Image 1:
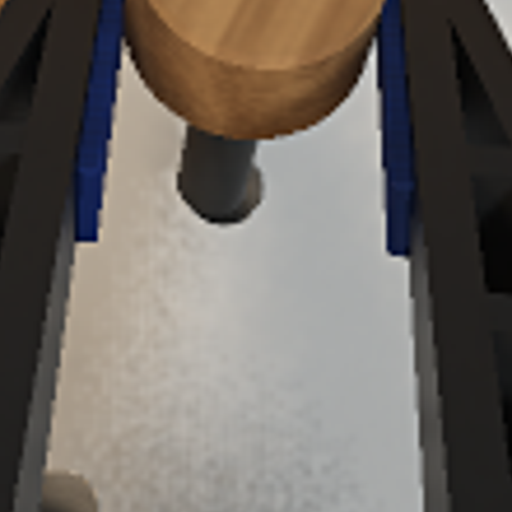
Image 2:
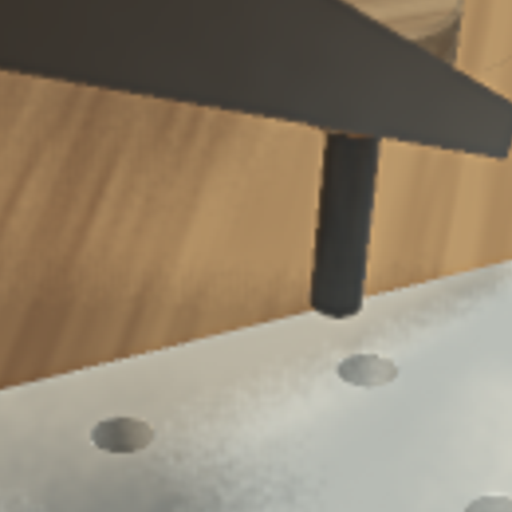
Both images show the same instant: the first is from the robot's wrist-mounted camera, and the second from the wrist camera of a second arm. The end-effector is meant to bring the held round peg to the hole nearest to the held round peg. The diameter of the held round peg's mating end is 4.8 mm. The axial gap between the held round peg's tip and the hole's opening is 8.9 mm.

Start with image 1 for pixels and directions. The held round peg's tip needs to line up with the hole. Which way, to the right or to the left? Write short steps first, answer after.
Bottom at (212, 182), hole at (223, 185)
Gap along the axis ≈ 8.9 mm
Pushed straight in, it lands at (210, 240)
Its miss has a component of 11.3 px to the left
Scale that way ≈ 14.06 px/mm
Offset = 11.3 / 14.06 = 0.8 mm
=> right
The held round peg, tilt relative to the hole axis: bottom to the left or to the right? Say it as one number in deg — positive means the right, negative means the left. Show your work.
Bottom at (212, 182)
20 mm back along its center line: (243, 35)
If it were straight, that would be at (214, 34)
The difference has a component of 29.0 px to the right
At about 15.91 px/mm, that's 29.0 / 15.91 = 1.8 mm
Its back end leans asin(1.8 / 20) = 5° that way, so its bottom points to the left
=> -5
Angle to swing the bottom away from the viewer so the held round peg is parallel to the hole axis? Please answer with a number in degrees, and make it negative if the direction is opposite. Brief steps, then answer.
If it were straight, the held round peg would be seen about 26° from end-on
It's seen about 26° from end-on
Its back end leans 26 - 26 = 0°
=> 0
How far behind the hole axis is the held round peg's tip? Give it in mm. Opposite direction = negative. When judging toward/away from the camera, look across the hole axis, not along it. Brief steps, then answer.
Image 1: bottom at (212, 182), hole at (223, 185)
Image 2: bottom at (335, 302), hole at (367, 369)
Let g be the gap along the axis, d the offset away from image 1's camera, and s the offset to the right in image 1
s ≈ -0.8 mm
In image 1 it looks 0.2 mm out along the axis: 0.43 g + 0.9 d = 0.2
In image 2 it looks 5.9 mm out along the axis: 0.83 g + 0.44 d - 0.33 s = 5.9
Solving: g = 8.9 mm, d = -4.0 mm
=> -4.0
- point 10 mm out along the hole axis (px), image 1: (225, 118)
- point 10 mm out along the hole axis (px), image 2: (370, 276)
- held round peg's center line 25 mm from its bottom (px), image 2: (361, 54)
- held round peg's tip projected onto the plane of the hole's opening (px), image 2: (334, 384)
